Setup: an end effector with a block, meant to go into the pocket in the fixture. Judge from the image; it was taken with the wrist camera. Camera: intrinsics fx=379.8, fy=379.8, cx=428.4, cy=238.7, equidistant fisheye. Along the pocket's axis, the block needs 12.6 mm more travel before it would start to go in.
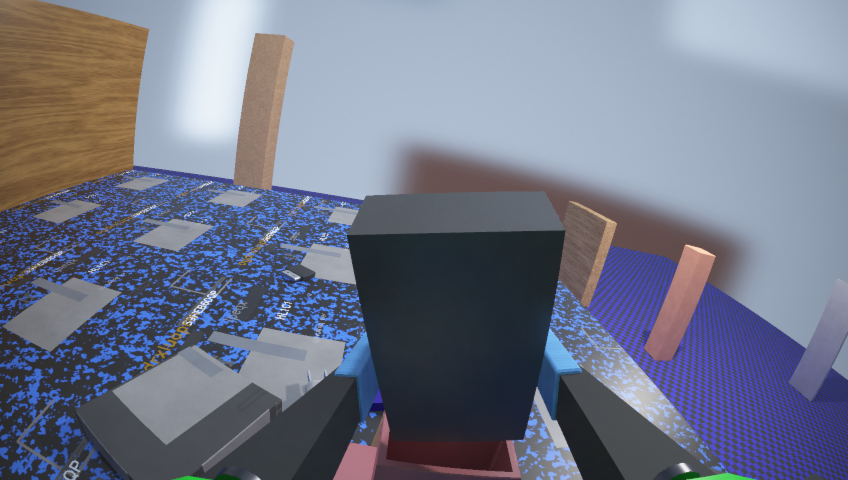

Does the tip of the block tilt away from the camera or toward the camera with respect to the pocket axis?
away
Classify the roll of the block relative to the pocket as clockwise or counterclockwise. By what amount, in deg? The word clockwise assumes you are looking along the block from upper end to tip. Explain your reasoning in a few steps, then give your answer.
Across its tip, its midline runs from (395, 417) to (520, 416)
Matched to the pocket, that would run from (395, 419) to (520, 414)
So it's rolled about 2° clockwise
=> clockwise, 2°
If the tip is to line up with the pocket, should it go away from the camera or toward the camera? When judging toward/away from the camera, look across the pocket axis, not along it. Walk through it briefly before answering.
Tip at (458, 418), pocket at (450, 446)
Gap along the axis ≈ 12.6 mm
Pushed straight in, it lands at (449, 441)
Its miss has a component of 4.8 px away from the camera
Scale that way ≈ 1.87 px/mm
Offset = 4.8 / 1.87 = 2.6 mm
=> toward
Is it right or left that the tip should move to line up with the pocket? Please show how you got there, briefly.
Tip at (458, 418), pocket at (450, 446)
Gap along the axis ≈ 12.6 mm
Pushed straight in, it lands at (449, 441)
Its miss has a component of 2.0 px left
Scale that way ≈ 2.69 px/mm
Offset = 2.0 / 2.69 = 0.7 mm
=> right
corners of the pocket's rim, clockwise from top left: (390, 418), (504, 432), (512, 472), (385, 459)
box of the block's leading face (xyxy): [392, 394, 523, 440]
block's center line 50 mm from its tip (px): (457, 314)
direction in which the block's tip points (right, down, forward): [0.05, 0.86, 0.50]
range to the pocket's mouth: 14.6 cm
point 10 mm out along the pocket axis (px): (456, 428)
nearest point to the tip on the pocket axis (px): (458, 423)
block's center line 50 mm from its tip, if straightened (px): (497, 294)
